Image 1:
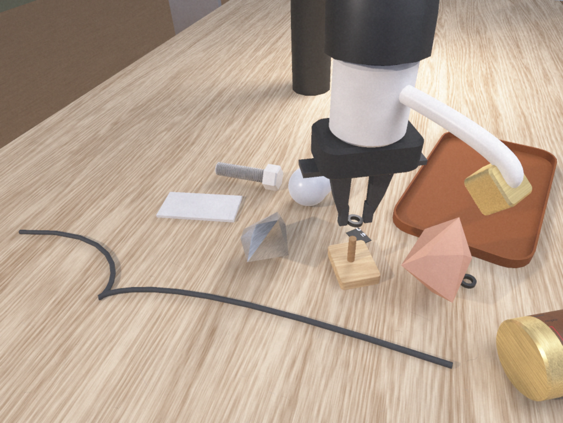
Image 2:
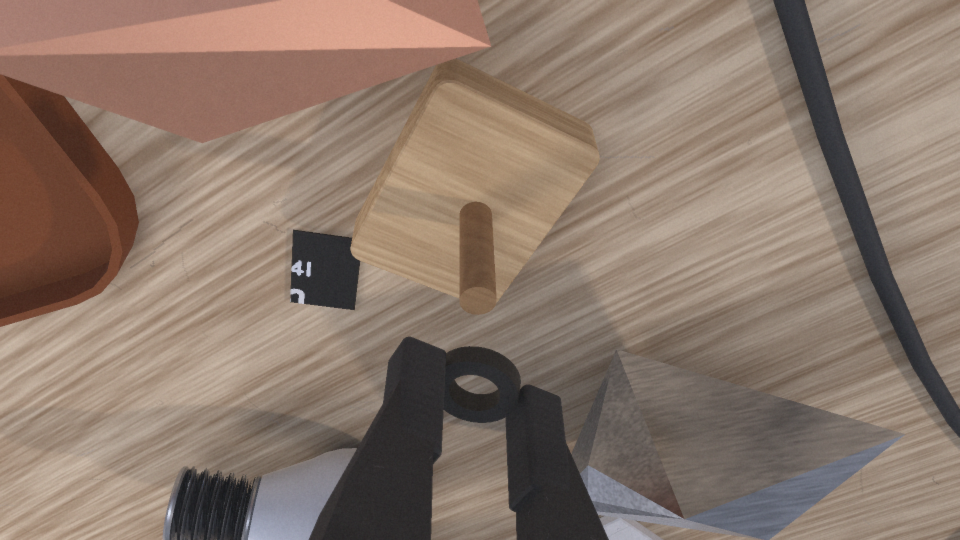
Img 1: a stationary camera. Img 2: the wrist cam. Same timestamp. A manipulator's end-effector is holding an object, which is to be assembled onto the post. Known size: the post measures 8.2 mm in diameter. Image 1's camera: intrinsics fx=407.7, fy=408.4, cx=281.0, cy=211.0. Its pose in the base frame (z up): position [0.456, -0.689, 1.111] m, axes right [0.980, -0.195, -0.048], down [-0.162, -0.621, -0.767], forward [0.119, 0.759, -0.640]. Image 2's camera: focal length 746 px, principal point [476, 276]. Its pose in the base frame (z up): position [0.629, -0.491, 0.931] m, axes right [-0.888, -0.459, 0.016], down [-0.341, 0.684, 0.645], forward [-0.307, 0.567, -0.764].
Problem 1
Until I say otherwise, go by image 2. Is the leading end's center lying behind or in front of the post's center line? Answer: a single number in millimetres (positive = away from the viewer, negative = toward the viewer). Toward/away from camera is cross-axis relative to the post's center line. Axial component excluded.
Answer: 0.1

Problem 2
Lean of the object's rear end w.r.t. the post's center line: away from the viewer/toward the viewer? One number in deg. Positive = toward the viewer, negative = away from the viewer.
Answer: 2

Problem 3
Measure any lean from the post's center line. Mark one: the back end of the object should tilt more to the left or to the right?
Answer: right

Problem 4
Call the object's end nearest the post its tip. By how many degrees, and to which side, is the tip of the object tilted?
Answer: 10° to the right
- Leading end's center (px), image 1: [354, 222]
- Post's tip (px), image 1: [352, 238]
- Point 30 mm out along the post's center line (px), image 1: [354, 216]
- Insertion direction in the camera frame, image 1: [0.05, 0.77, 0.64]
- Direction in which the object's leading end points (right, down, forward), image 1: [-0.10, 0.82, 0.57]
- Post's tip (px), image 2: [478, 301]
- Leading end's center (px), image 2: [478, 376]
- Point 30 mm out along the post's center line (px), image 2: [480, 407]
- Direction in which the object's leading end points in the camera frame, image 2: [0.15, -0.62, 0.77]
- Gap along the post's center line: 22.0 mm
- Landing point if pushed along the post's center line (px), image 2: [476, 301]
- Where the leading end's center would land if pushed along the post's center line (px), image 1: [352, 238]
